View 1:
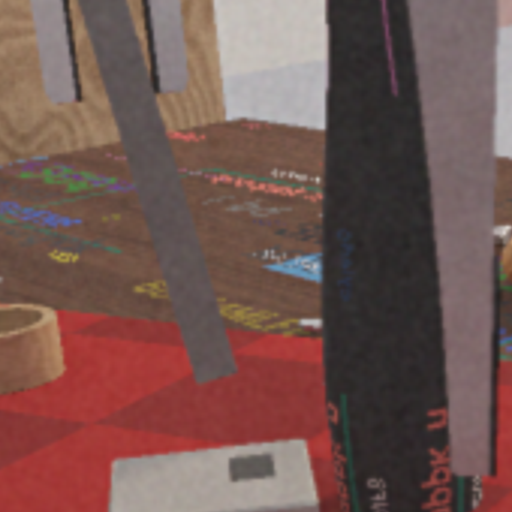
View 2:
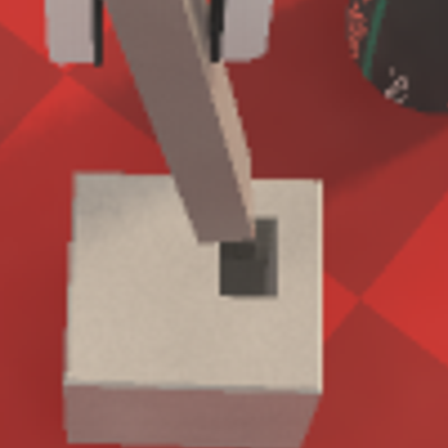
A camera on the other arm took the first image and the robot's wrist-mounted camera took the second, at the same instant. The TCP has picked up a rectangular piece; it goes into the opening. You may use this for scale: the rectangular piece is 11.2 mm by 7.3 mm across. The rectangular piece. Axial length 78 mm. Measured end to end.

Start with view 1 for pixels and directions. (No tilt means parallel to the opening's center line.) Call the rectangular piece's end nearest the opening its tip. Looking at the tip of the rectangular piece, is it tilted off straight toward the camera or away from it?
Away
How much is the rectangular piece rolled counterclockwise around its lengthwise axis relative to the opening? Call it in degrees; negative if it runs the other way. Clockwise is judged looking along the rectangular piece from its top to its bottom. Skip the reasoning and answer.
4
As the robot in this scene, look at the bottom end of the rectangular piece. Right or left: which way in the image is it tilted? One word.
right
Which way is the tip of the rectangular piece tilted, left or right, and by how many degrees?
Right, 10 degrees
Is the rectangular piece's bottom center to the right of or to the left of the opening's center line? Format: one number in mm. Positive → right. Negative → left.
-4.4
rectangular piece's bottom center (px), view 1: [214, 369]
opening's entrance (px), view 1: [251, 467]
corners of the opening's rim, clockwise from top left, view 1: [228, 457], [272, 452], [275, 476], [230, 482]
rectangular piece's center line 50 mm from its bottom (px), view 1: [129, 88]
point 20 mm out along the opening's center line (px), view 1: [239, 359]
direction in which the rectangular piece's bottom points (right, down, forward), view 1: [0.22, 0.89, 0.40]
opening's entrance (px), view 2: [248, 256]
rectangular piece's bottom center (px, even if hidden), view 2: [225, 202]
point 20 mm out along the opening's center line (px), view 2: [259, 203]
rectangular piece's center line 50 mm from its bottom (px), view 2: [173, 47]
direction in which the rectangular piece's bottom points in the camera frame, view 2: [0.17, 0.42, 0.89]
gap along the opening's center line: 18.6 mm
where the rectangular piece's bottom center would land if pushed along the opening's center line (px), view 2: [216, 251]
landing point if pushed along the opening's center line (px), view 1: [226, 468]
